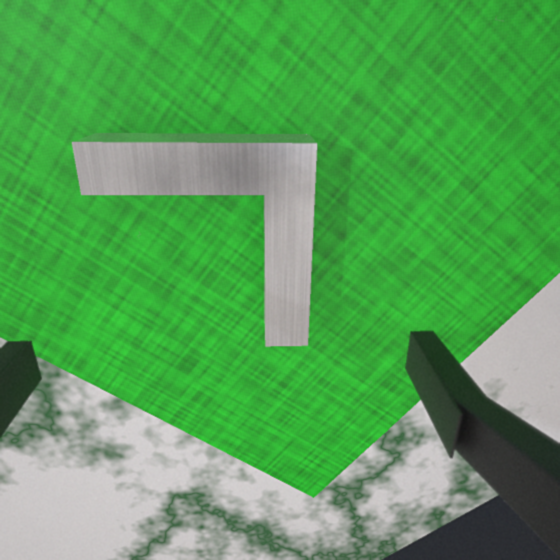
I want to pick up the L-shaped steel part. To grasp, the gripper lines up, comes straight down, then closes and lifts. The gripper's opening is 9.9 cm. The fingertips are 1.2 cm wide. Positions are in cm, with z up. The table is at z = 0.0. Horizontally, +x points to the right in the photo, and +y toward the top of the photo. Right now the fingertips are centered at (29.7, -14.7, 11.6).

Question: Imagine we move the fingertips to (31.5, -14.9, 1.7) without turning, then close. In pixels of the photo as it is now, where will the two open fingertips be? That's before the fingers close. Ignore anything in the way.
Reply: (173, 238) and (382, 234)

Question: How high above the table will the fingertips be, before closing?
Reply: 1.7 cm

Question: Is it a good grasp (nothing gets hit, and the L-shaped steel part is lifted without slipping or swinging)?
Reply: Yes

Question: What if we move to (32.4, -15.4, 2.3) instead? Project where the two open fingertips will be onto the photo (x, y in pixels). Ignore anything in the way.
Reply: (191, 253) and (402, 249)

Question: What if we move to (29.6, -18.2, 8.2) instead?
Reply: (99, 385) and (366, 378)

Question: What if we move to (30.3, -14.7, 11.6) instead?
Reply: (61, 359) and (429, 349)

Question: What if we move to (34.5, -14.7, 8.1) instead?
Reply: (229, 295) and (514, 289)

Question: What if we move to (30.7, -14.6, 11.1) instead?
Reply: (82, 345) and (436, 336)
